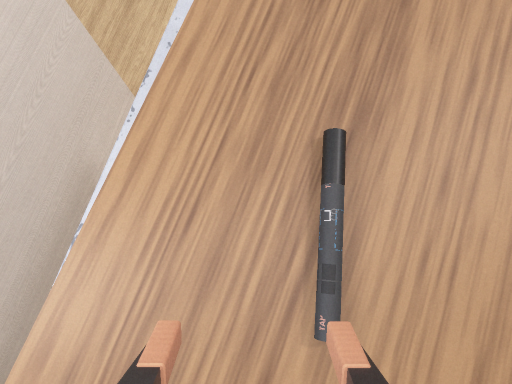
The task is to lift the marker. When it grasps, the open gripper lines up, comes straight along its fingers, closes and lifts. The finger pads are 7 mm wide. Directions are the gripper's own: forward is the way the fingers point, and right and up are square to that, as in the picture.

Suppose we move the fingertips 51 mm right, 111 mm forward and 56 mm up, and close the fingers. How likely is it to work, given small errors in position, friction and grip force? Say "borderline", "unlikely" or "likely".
unlikely

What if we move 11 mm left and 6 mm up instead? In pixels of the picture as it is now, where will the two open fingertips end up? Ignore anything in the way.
(149, 316) and (295, 317)

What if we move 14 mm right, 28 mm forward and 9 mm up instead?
(225, 273) and (344, 273)

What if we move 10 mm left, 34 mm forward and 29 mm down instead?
(179, 339) and (288, 339)

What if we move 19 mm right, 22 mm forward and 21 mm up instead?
(237, 252) and (363, 253)
